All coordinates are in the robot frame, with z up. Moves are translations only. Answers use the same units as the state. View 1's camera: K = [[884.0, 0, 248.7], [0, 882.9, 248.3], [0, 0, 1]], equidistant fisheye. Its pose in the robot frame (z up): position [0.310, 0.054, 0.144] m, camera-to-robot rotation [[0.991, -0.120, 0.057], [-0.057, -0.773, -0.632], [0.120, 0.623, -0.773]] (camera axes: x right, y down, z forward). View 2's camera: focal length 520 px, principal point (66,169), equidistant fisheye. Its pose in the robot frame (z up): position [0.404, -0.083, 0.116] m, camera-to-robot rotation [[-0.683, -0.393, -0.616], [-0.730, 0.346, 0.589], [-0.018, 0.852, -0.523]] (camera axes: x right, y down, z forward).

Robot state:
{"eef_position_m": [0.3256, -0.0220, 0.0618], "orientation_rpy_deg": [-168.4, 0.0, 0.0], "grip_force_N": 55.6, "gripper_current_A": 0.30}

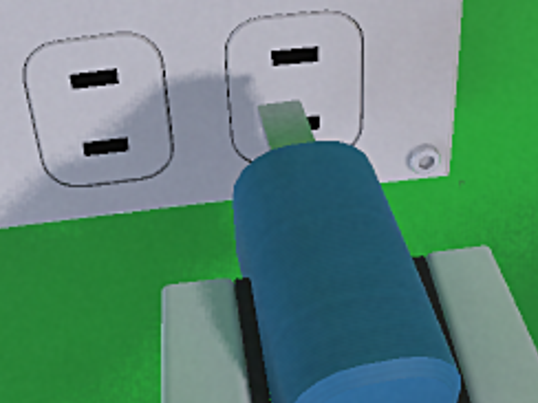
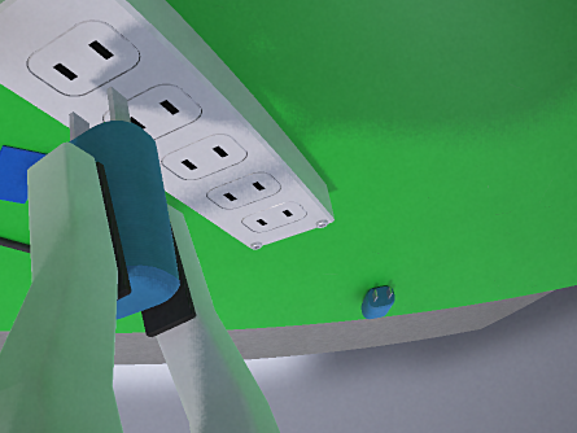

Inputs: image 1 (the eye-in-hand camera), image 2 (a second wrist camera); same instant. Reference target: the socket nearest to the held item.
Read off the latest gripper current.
0.30 A
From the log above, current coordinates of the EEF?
[0.3256, -0.0220, 0.0618]
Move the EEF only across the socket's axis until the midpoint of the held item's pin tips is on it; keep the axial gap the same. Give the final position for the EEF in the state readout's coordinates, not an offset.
[0.3304, -0.0213, 0.0618]
